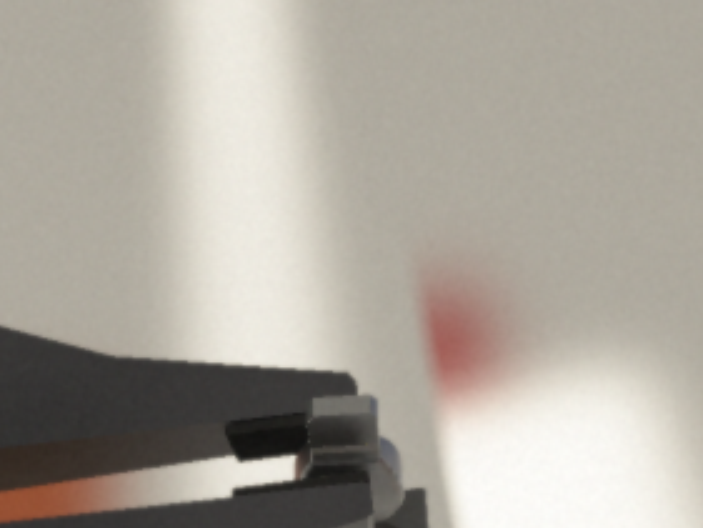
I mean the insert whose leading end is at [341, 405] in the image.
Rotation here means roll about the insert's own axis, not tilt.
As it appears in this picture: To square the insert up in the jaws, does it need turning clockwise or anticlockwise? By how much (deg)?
5° anticlockwise
